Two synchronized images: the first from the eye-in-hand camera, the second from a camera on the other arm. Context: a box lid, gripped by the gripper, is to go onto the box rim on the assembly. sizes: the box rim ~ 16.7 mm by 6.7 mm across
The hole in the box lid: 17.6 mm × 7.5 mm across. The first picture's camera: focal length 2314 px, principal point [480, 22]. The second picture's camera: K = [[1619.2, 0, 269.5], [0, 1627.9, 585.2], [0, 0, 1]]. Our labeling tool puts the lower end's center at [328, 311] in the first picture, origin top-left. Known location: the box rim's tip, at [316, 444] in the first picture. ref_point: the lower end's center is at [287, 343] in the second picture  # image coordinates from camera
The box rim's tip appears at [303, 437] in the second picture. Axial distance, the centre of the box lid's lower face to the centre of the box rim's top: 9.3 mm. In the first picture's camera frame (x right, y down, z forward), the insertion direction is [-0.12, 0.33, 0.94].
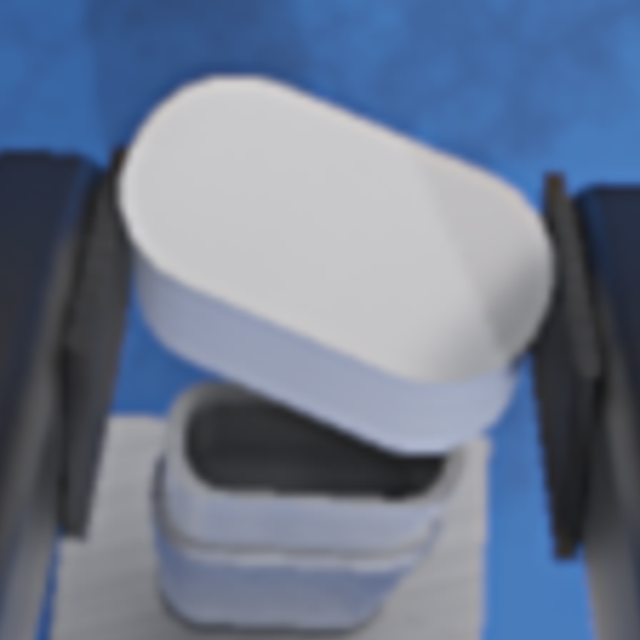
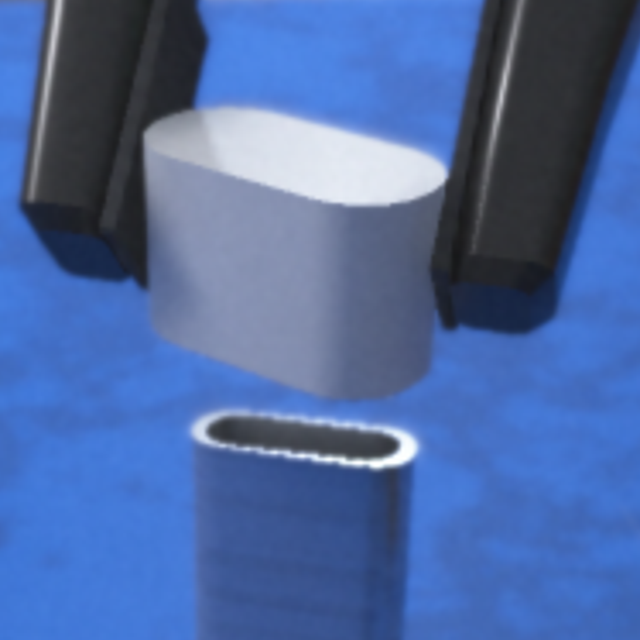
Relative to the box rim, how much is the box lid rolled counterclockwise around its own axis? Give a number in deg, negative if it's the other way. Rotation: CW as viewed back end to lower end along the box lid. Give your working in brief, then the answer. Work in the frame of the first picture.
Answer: Across its lower end, its midline runs from [148, 233] to [512, 390]
Matched to the box rim, that would run from [128, 300] to [526, 321]
So it's rolled about 21° clockwise
Final answer: -21
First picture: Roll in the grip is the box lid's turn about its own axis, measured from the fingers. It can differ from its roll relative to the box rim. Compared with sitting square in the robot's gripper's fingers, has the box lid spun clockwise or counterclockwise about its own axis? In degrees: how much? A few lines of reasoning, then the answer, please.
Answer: Across its lower end, its midline runs from [148, 233] to [512, 390]
Square in the fingers, that would run from [128, 300] to [526, 321]
So it's rolled about 21° clockwise
Final answer: clockwise, 21°
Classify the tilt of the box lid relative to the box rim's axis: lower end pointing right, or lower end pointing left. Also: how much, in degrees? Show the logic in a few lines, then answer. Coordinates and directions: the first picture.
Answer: Lower end at [328, 311]
10 mm back along its center line: [335, 249]
If it were straight, that would be at [340, 267]
The difference has a component of 5.2 px left
At about 20.76 px/mm, that's 5.2 / 20.76 = 0.3 mm
Its back end leans asin(0.3 / 10) = 2° that way, so its lower end points right
Final answer: right, 2°
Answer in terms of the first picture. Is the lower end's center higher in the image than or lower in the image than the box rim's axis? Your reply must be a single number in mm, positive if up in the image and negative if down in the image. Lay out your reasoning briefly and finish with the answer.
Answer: Lower end at [328, 311], box rim at [316, 444]
Gap along the axis ≈ 9.3 mm
Pushed straight on, it lands at [319, 346]
Its miss has a component of 98.0 px up in the image
Scale that way ≈ 17.96 px/mm
Offset = 98.0 / 17.96 = 5.5 mm
Final answer: 5.5
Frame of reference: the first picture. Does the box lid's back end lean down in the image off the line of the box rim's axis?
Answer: no
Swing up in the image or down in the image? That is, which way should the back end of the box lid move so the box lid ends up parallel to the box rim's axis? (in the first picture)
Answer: down
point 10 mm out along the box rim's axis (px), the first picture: [326, 413]
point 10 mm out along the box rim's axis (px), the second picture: [305, 307]
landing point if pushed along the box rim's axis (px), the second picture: [285, 468]
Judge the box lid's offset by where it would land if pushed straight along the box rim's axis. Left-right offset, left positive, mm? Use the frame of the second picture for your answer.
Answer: 1.2 mm
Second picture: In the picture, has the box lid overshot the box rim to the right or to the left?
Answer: It has overshot to the left.
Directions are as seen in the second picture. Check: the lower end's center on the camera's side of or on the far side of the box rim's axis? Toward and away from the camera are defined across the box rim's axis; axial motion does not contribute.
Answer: camera's side
